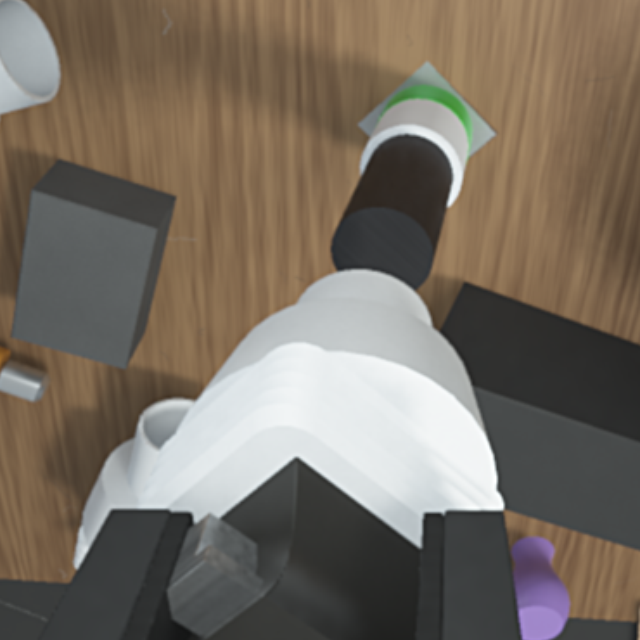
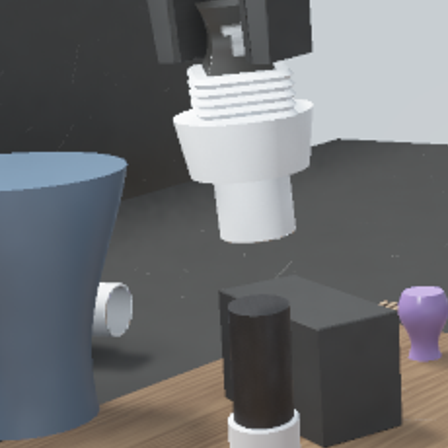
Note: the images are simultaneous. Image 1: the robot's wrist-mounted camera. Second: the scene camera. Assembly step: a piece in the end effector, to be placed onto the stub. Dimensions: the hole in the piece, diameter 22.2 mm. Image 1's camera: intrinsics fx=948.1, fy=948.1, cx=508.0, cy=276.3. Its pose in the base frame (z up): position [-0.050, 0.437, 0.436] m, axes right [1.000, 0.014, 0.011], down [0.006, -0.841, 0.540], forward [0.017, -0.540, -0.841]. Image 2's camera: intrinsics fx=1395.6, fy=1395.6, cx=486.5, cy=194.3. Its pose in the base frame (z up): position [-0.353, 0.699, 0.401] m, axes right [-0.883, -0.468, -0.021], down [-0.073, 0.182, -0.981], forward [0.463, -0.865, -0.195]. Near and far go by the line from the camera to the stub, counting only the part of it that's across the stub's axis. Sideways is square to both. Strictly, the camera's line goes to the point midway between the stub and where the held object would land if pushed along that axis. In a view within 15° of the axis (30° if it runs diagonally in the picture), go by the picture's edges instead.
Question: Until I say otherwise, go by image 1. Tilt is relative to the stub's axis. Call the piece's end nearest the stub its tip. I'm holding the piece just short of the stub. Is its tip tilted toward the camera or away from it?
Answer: Away from the camera.
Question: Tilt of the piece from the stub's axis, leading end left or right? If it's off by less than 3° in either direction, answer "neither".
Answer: left
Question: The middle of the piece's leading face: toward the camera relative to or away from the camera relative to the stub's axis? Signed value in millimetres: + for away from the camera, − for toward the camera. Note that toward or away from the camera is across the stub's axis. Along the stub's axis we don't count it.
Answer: +2.0
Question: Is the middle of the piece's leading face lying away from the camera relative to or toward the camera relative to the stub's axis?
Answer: away
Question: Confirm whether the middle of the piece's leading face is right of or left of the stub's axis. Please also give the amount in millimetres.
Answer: right, 1.2 mm
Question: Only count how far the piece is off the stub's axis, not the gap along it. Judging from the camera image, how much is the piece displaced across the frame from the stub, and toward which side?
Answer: 1.2 mm toward the right
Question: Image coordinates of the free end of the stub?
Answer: [382, 254]
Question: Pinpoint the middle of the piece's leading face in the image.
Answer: [362, 330]
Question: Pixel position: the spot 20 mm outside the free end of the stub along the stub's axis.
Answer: [363, 306]
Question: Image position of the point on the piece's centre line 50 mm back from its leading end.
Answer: [326, 534]
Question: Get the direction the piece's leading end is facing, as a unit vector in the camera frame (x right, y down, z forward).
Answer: [-0.04, -0.48, 0.87]
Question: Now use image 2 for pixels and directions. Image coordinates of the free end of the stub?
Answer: [258, 305]
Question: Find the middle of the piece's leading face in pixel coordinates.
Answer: [258, 232]
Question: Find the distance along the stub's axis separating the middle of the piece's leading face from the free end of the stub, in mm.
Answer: 24.6 mm
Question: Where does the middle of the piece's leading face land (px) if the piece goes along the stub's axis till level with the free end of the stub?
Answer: [261, 302]
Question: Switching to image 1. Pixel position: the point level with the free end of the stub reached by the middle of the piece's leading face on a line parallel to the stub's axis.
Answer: [384, 264]
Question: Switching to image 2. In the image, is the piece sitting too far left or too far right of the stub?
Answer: Right
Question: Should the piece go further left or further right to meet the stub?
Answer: left
